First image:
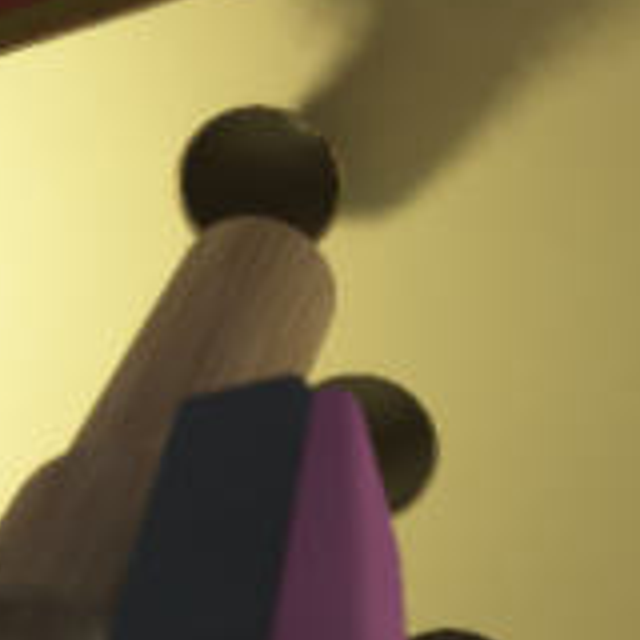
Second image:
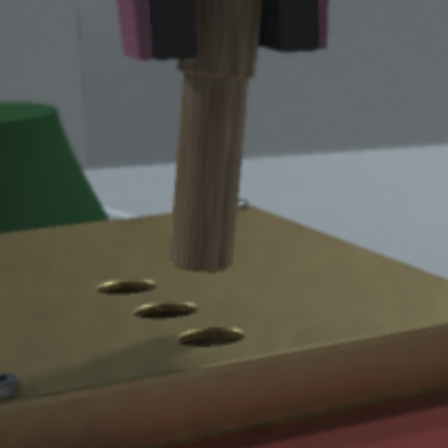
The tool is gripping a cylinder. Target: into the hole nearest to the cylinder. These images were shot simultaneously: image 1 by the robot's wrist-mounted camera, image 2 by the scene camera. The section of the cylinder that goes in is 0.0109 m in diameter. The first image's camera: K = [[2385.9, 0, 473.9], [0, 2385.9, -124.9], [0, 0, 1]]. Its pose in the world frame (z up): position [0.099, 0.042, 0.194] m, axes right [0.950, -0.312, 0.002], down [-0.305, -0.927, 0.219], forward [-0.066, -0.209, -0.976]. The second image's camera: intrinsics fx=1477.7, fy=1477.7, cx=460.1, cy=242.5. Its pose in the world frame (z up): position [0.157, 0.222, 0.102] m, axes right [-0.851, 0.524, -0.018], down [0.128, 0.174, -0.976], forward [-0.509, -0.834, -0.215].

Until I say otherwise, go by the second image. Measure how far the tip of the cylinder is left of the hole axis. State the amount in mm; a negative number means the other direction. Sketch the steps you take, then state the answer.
Tip at (200,267), hole at (211,336)
Gap along the axis ≈ 11.6 mm
Pushed straight in, it lands at (204,332)
Its miss has a component of 6.7 px left
Scale that way ≈ 5.86 px/mm
Offset = 6.7 / 5.86 = 1.1 mm
Answer: 1.1
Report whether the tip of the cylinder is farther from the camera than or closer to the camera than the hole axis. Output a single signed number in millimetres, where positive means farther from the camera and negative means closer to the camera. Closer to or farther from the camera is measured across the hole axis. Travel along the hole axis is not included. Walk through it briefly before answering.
The second image: tip at (200,267), hole at (211,336)
The first image: tip at (259,285), hole at (259,186)
Let g be the gap along the axis, d the offset away from the second image's camera, and s the offset to the right in the second image
s ≈ -1.1 mm
In the second image it looks 11.9 mm out along the axis: 0.96 g + 0.27 d = 11.9
In the first image it looks 6.4 mm out along the axis: 0.35 g + 0.92 d + 0.18 s = 6.4
Solving: g = 11.6 mm, d = 2.8 mm
Answer: 2.8
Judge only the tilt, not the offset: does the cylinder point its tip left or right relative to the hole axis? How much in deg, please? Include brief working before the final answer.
Tip at (200,267)
30 mm back along its center line: (214,93)
If it were straight, that would be at (190,94)
The difference has a component of 24.4 px right
At about 6.01 px/mm, that's 24.4 / 6.01 = 4.1 mm
Its rear end leans asin(4.1 / 30) = 8° that way, so its tip points left
Answer: left, 8°
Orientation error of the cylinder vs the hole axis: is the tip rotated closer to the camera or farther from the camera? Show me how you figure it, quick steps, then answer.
If it were straight, the cylinder would be seen about 77° from end-on
It's seen about 80° from end-on
Its rear end leans 80 - 77 = 3° farther from the camera, so its tip points closer to the camera
Answer: closer
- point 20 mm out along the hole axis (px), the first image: (232,295)
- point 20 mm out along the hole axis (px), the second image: (204,223)
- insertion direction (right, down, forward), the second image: [0.02, 0.98, 0.22]
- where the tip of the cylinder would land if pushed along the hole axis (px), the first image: (273,223)
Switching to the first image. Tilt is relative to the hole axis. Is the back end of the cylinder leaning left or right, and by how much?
Left, 7°
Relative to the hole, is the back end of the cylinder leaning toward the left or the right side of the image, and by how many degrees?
Toward the left side, 7 degrees
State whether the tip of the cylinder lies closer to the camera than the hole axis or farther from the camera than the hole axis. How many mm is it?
farther, 2.5 mm
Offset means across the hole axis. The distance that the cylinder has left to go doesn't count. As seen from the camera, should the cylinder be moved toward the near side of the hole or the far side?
near
